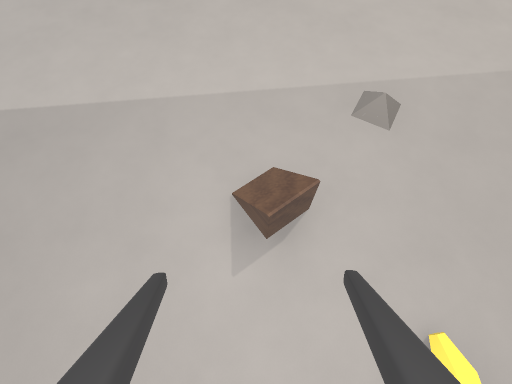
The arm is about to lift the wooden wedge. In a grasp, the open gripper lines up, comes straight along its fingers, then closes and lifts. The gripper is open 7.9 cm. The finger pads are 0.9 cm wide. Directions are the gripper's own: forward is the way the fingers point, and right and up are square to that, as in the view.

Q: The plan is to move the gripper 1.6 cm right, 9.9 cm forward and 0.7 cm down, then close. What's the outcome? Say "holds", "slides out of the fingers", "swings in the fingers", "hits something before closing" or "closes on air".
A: holds

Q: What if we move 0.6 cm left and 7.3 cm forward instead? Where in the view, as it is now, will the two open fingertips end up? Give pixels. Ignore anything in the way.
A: (187, 207) and (302, 206)

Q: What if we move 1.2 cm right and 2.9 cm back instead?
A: (176, 334) and (402, 331)

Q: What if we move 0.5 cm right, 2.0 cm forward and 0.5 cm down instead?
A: (189, 260) and (340, 258)

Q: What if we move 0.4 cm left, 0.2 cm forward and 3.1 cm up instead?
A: (149, 213) and (342, 211)
